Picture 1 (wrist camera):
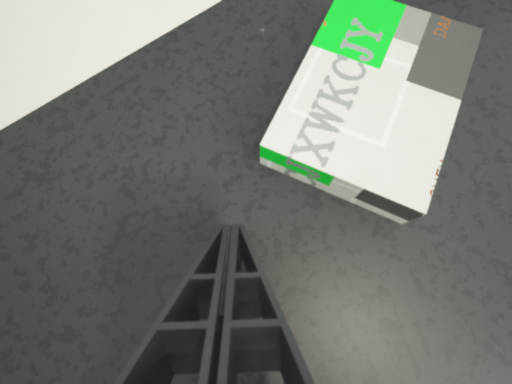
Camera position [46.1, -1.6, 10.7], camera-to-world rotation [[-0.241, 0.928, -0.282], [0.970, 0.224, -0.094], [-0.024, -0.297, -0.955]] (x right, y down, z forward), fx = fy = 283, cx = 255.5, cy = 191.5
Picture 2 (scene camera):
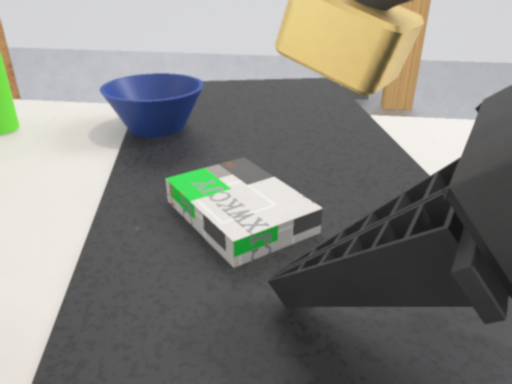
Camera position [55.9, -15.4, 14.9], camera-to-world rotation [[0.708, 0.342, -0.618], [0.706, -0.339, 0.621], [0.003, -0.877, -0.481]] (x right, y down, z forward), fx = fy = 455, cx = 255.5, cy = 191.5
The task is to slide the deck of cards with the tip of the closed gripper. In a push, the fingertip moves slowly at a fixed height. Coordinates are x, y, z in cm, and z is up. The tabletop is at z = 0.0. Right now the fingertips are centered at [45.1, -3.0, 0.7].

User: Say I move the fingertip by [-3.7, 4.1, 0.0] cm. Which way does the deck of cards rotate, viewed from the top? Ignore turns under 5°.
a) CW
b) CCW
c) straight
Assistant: b

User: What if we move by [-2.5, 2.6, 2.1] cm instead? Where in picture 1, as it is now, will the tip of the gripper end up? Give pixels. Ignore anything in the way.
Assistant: [333, 172]
